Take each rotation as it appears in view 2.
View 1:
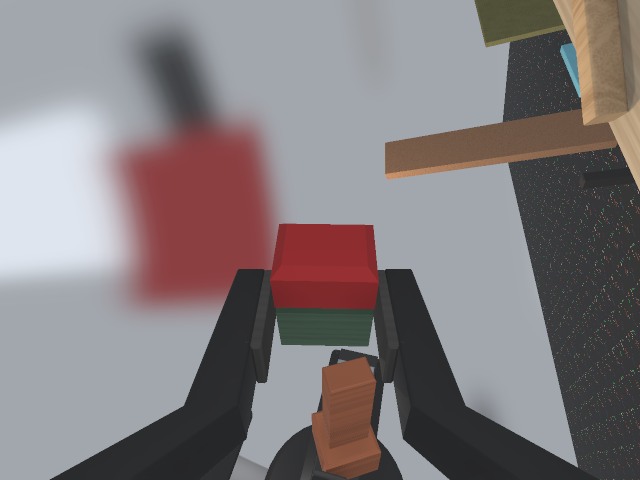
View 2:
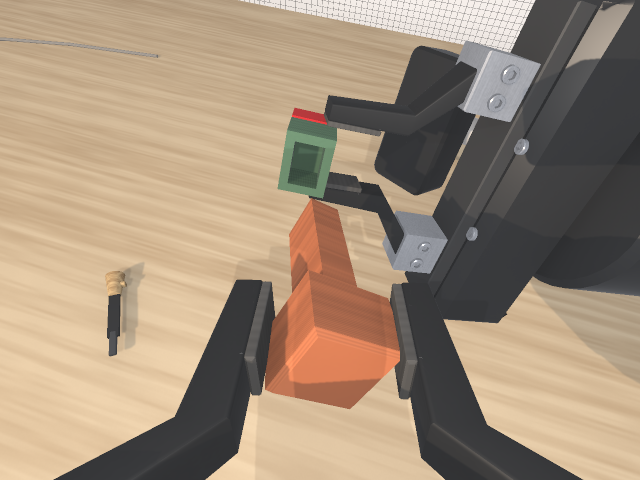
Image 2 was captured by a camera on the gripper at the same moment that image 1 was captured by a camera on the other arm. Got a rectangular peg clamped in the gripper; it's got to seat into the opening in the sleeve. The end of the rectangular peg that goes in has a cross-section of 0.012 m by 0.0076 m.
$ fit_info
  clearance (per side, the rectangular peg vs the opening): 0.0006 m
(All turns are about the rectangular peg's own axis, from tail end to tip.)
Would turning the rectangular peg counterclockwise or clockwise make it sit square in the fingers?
counterclockwise
